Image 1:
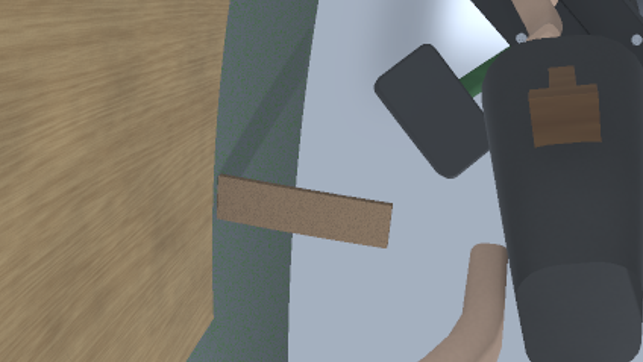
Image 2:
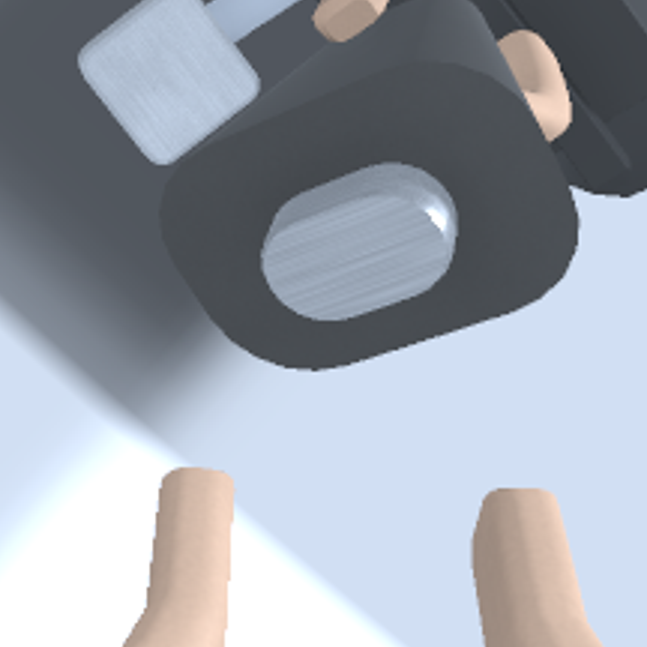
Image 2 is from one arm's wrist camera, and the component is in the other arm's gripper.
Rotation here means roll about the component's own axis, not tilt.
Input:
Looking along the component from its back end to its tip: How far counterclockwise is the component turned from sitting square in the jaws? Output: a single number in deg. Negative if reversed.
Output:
+11

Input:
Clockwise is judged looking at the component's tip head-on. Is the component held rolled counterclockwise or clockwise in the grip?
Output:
Clockwise

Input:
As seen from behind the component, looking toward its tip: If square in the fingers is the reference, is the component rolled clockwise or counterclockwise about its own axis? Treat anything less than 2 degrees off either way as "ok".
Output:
Counterclockwise

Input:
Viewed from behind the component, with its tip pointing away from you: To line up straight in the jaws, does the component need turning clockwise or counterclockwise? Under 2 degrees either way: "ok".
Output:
Clockwise
